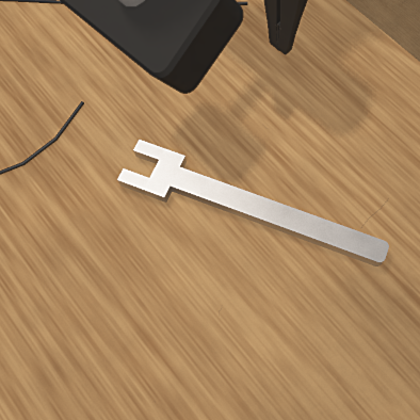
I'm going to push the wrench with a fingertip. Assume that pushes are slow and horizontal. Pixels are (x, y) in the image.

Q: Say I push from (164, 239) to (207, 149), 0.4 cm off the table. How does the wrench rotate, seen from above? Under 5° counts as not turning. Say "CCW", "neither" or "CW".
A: CW
